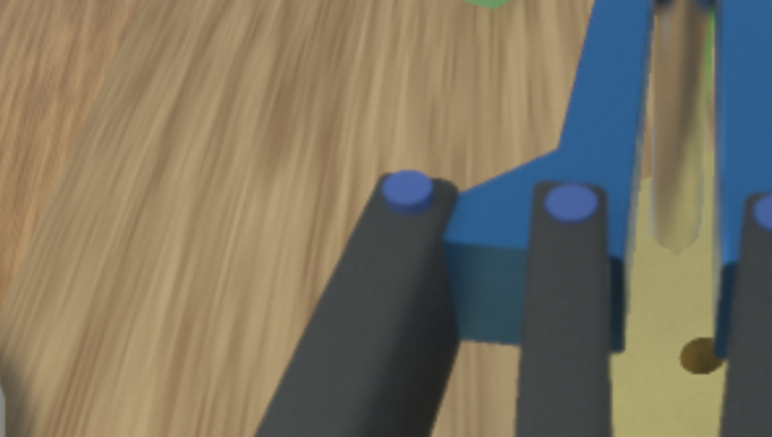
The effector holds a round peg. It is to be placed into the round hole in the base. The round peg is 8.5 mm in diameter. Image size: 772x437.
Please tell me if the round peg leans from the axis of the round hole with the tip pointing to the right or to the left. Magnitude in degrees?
Left, 13 degrees
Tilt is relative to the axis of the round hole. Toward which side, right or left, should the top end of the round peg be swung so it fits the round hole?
left
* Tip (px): [674, 249]
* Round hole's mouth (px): [703, 355]
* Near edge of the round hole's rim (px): [709, 373]
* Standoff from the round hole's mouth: 32 mm
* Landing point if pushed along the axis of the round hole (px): [707, 354]
